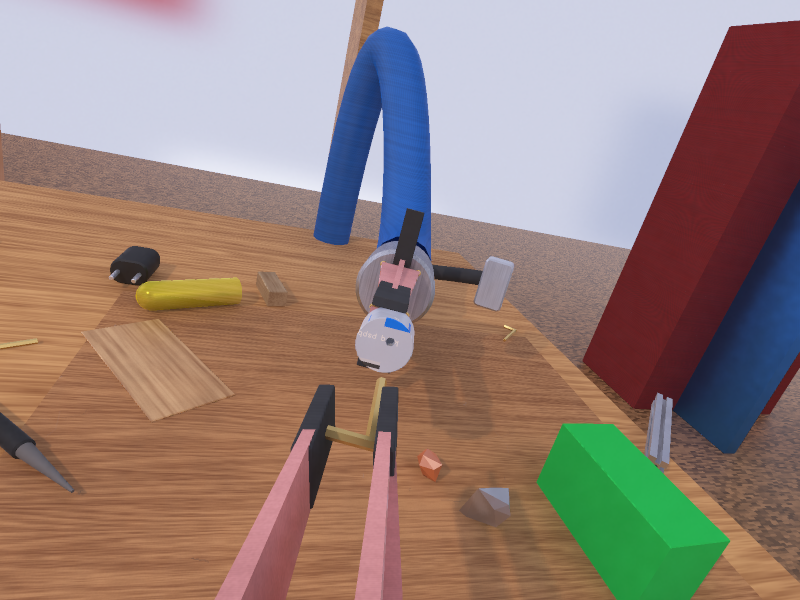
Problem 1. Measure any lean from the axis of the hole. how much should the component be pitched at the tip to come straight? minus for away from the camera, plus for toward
-4°

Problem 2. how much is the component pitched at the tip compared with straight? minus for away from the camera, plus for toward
+4°

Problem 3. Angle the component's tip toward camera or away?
away

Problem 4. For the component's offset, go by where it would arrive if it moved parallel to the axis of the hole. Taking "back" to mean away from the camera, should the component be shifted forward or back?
back

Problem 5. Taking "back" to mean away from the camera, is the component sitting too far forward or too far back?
too far forward
